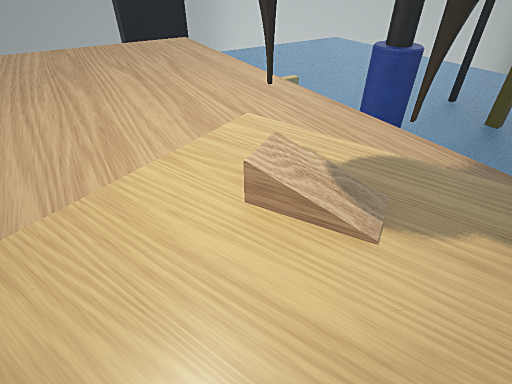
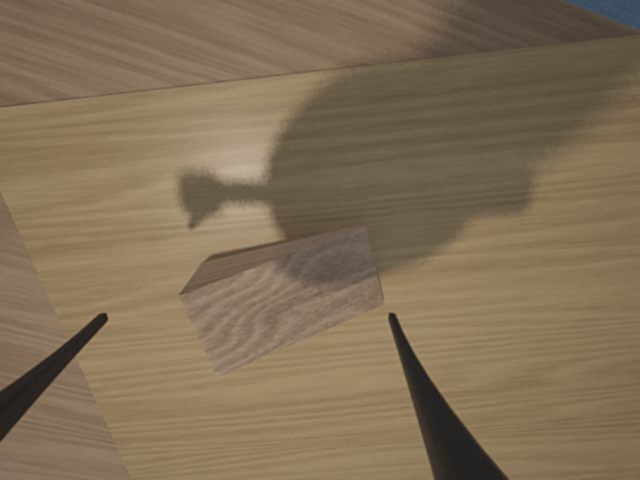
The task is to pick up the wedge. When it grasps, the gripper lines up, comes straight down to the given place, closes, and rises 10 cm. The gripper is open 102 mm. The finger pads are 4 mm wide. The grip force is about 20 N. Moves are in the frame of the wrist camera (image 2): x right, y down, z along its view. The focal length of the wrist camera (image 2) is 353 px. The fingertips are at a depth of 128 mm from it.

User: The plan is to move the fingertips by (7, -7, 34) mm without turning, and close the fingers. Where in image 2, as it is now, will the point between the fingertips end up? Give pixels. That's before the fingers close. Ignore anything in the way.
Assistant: (277, 285)

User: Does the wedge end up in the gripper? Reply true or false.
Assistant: false
